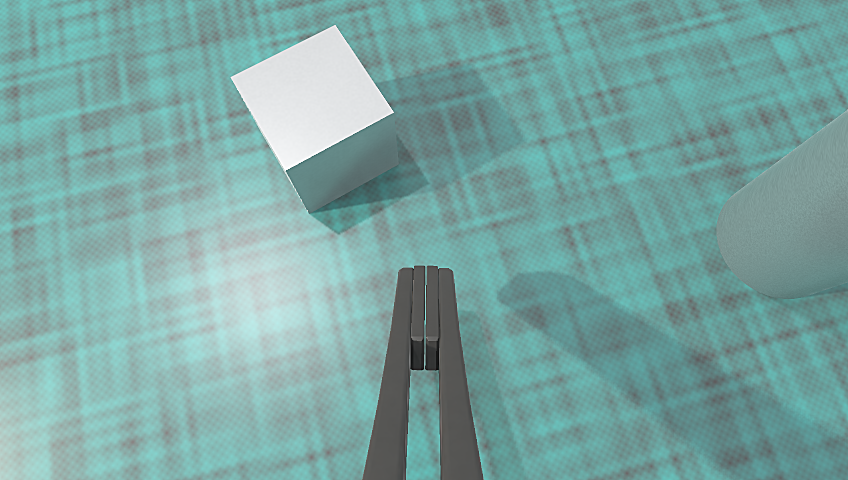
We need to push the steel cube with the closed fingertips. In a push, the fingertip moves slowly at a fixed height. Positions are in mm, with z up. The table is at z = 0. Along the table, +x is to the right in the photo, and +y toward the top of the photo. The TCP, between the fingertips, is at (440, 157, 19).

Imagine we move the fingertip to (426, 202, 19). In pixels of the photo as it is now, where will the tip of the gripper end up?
(366, 85)

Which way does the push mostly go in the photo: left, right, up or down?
up

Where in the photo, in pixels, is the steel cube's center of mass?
(321, 124)

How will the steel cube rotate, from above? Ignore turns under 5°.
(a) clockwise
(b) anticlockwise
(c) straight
b
